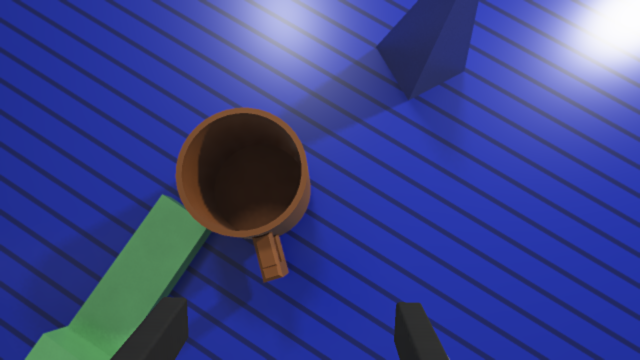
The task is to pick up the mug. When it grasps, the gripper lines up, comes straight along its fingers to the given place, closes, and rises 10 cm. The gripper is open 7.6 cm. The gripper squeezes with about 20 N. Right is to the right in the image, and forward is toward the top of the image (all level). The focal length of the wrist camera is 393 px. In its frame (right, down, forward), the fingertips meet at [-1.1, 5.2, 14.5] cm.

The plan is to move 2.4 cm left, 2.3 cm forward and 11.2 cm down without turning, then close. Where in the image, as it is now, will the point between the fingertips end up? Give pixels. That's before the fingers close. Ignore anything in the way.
[267, 253]

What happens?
It's held firmly, and lifts cleanly.

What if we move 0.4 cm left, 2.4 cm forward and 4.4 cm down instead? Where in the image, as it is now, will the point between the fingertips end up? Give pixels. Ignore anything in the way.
[291, 252]

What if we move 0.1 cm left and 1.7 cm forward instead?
[290, 273]

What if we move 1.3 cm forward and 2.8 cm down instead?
[296, 278]

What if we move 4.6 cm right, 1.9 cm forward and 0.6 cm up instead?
[417, 267]
